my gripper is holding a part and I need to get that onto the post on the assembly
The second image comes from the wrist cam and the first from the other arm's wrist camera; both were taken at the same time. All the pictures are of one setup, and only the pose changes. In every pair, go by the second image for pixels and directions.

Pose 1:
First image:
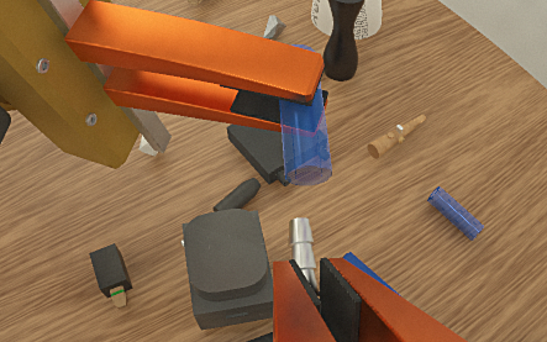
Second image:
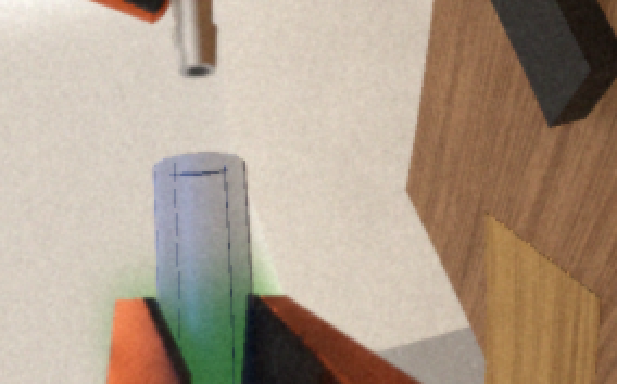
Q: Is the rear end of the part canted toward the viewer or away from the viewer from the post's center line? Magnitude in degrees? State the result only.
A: away, 1.8 degrees
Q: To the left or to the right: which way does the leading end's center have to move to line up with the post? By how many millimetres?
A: right, 1 mm
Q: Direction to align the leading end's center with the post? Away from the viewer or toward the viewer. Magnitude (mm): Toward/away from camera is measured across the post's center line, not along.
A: toward, 4 mm
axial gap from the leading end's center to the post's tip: 12 mm

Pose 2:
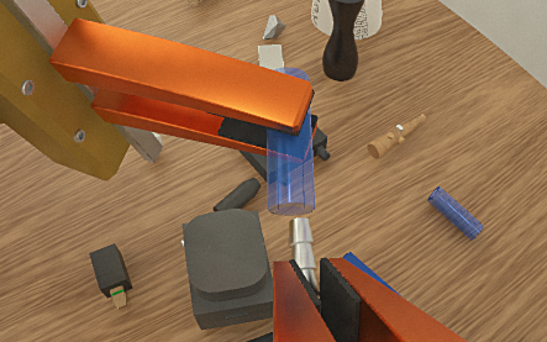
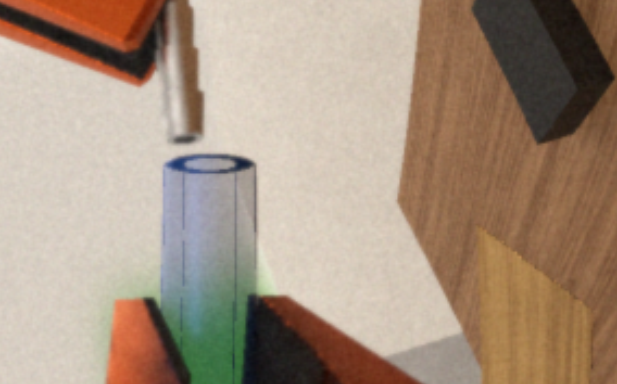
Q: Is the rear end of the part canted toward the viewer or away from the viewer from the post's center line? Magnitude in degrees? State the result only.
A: away, 3.9 degrees
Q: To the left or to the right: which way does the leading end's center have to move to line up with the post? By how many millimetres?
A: left, 3 mm
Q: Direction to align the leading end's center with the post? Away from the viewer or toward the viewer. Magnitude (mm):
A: away, 1 mm
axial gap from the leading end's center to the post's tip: 4 mm

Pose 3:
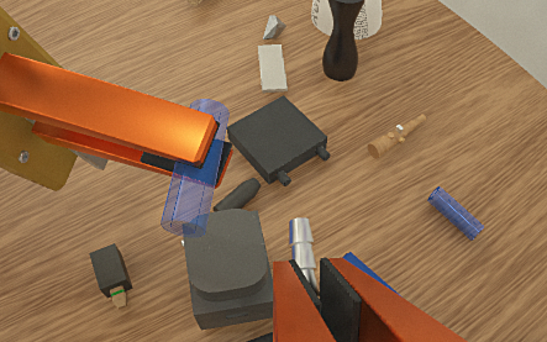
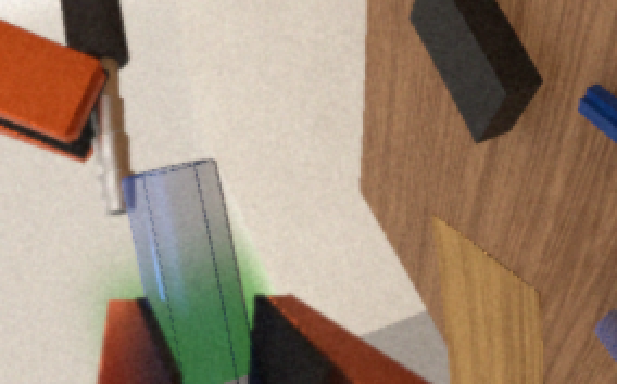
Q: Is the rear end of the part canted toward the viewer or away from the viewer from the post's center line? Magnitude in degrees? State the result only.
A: away, 12.0 degrees
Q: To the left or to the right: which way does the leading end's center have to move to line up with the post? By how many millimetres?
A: left, 8 mm
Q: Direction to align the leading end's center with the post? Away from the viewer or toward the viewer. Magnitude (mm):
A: away, 30 mm
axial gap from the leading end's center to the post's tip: 3 mm
